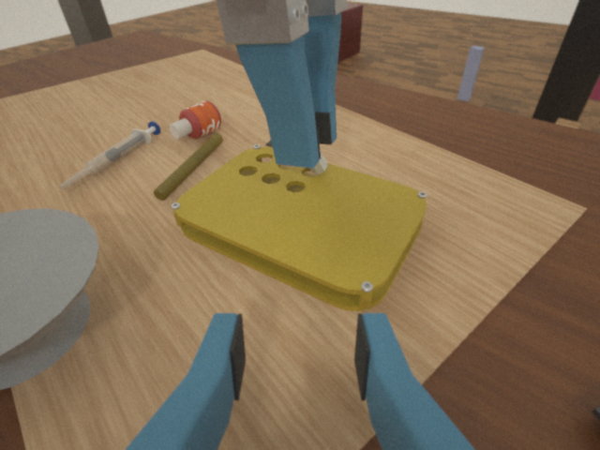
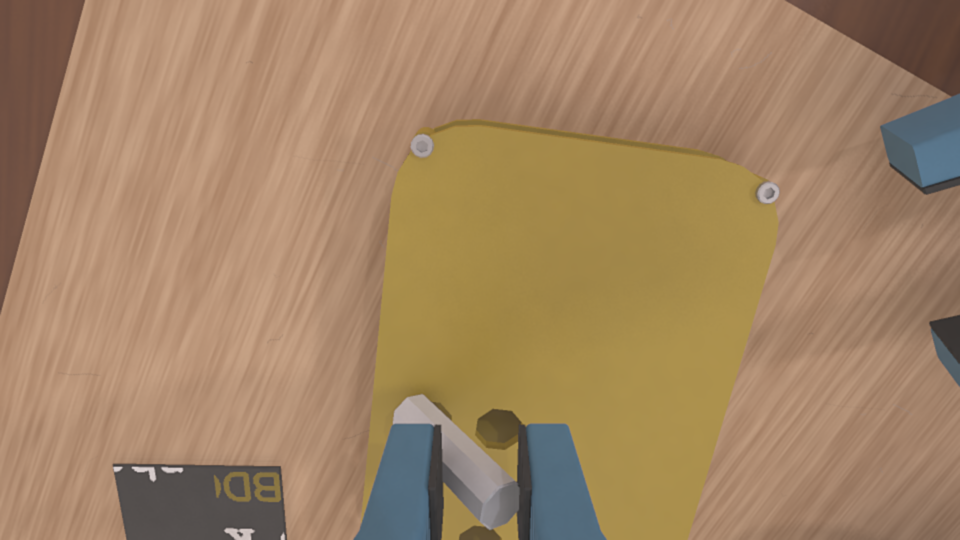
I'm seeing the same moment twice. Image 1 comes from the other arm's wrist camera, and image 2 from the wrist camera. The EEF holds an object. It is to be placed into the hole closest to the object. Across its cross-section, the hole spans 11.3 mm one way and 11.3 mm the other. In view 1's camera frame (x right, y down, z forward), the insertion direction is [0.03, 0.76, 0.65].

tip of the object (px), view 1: (319, 166)
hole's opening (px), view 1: (310, 172)
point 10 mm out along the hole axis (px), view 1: (310, 157)
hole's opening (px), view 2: (428, 421)
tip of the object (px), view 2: (411, 414)
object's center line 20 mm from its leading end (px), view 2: (457, 460)
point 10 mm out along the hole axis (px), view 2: (425, 445)
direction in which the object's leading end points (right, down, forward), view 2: [-0.57, -0.33, 0.75]
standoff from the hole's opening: 2.9 mm
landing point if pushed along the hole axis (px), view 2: (412, 407)
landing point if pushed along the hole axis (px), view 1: (319, 170)
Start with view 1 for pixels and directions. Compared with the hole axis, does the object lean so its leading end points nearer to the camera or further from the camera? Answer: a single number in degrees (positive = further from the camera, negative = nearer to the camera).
31
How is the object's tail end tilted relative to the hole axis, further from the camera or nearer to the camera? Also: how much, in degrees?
nearer, 31 degrees
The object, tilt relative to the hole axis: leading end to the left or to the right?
right
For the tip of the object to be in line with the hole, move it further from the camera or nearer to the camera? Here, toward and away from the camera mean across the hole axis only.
nearer
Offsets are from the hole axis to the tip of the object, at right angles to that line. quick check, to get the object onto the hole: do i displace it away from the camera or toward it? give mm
toward the camera, 1.8 mm
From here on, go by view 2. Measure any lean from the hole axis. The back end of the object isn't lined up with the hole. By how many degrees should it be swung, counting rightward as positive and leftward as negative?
-34°
